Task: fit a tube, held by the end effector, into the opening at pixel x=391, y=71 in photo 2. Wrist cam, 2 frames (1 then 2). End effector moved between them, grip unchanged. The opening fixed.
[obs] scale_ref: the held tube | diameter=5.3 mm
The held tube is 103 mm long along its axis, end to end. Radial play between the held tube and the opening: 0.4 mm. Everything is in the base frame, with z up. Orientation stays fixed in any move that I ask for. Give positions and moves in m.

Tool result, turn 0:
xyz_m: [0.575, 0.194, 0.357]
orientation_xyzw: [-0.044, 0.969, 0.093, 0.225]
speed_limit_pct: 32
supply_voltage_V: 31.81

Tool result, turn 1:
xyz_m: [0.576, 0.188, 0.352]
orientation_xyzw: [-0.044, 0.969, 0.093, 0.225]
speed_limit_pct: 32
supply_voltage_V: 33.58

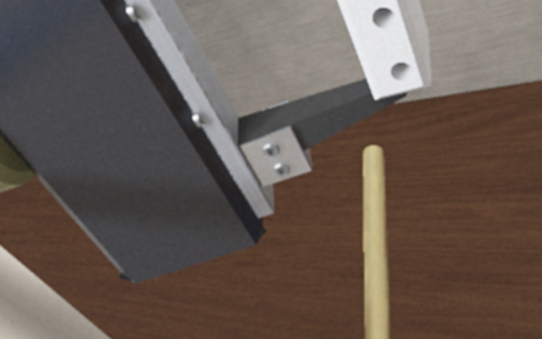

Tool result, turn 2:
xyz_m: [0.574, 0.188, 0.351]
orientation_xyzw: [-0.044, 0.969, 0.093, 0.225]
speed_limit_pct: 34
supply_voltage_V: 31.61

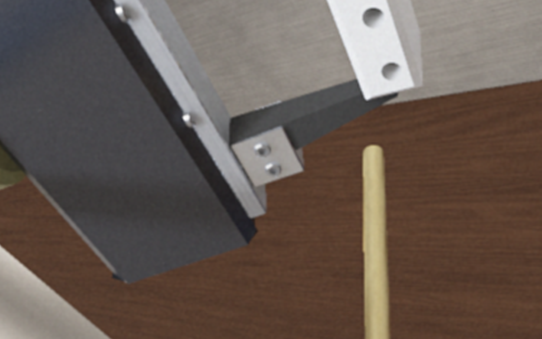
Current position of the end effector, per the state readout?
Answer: [0.574, 0.188, 0.351]

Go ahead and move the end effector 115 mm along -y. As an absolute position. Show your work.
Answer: Now at [0.574, 0.188, 0.351]
Move by [0.000, -0.115, 0.000]
x: 0.574 + 0.000 = 0.574
y: 0.188 - 0.115 = 0.073
z: 0.351 + 0.000 = 0.351
Answer: [0.574, 0.073, 0.351]
